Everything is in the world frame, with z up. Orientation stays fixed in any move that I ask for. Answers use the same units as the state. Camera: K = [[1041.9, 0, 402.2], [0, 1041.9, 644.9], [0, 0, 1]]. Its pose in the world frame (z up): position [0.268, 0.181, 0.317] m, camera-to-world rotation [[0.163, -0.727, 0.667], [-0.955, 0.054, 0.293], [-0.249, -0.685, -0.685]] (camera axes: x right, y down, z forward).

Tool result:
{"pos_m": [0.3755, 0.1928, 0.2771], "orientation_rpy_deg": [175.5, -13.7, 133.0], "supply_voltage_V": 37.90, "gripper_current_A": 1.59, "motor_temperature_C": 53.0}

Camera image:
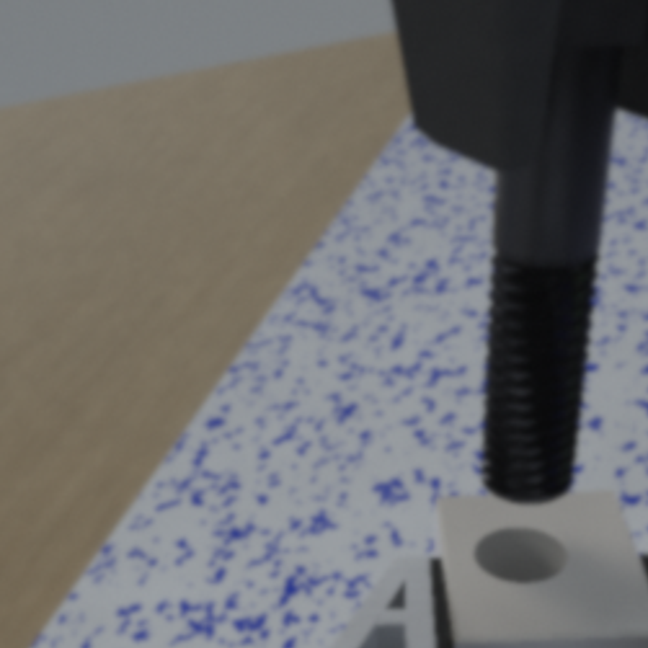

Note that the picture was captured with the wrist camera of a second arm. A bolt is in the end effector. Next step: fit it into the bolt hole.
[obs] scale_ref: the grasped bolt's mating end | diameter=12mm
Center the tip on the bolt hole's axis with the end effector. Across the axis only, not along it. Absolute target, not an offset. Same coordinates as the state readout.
[0.3755, 0.1928, 0.2771]
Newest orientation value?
[175.5, -13.7, 133.0]
